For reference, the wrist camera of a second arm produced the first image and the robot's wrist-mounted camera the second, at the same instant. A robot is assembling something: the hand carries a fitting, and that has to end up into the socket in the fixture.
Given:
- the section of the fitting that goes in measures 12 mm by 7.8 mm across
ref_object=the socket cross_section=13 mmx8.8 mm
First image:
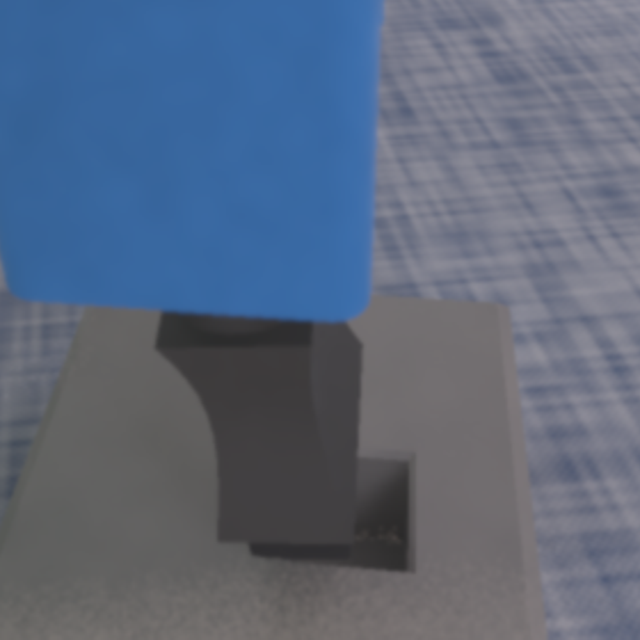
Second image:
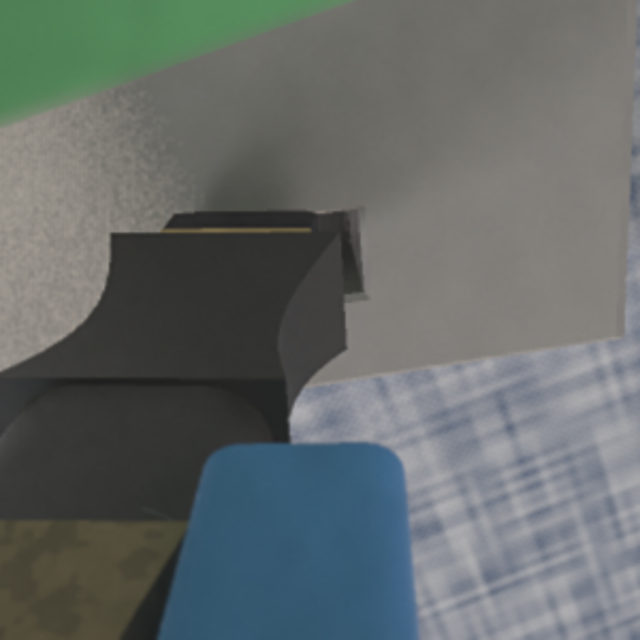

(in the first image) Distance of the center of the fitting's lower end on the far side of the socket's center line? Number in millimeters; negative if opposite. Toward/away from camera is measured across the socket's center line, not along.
-2.6
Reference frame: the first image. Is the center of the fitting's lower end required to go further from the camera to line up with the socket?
yes
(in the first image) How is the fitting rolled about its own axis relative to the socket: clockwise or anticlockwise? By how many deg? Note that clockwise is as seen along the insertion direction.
clockwise, 1 degree
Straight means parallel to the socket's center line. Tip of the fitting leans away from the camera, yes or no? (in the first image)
Yes
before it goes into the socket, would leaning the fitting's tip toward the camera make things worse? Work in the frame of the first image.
no
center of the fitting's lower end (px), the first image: (311, 508)
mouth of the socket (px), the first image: (356, 504)
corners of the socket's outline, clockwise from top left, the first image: (309, 447), (409, 455), (408, 567), (297, 557)
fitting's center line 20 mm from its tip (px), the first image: (273, 351)
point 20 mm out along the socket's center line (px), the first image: (361, 303)
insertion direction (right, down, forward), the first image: [0.02, 0.92, 0.40]
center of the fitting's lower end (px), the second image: (256, 242)
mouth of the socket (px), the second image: (290, 264)
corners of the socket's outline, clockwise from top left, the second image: (210, 230), (359, 211), (365, 295), (222, 315)
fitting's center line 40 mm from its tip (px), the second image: (96, 542)
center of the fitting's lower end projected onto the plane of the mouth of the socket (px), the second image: (255, 233)
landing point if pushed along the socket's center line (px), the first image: (311, 524)
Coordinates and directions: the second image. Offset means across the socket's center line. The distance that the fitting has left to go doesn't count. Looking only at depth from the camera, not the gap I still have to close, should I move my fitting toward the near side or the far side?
Toward the far side.
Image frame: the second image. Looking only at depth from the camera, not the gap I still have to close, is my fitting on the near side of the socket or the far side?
It's on the near side.
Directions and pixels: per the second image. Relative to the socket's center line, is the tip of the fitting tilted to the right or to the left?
right
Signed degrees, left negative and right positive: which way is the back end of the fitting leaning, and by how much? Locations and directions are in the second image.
-15°
